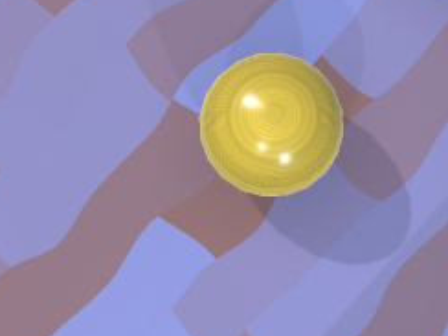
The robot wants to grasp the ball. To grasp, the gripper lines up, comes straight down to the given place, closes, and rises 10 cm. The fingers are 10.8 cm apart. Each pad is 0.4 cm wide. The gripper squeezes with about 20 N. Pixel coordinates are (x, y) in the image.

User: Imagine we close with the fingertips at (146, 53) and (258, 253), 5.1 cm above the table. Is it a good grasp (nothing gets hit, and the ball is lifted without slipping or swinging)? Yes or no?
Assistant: No
